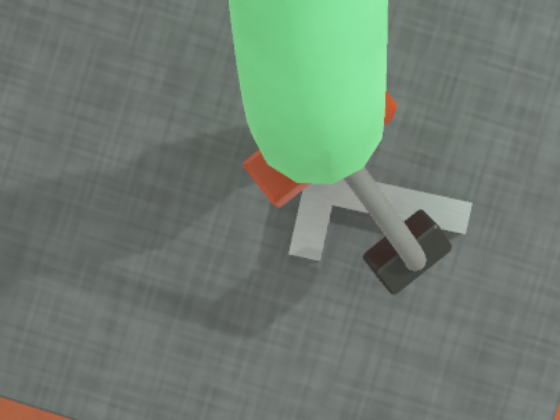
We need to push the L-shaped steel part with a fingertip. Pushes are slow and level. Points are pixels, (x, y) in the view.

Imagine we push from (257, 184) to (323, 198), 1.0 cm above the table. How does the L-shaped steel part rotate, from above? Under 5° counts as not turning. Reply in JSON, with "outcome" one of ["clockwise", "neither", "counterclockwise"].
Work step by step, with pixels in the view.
In the view, it goes mostly right.
The center of mass is at (367, 208).
The push's line passes through the center of mass.
Pushing right, through the center of mass, slides it with almost no turn.
Answer: {"outcome": "neither"}
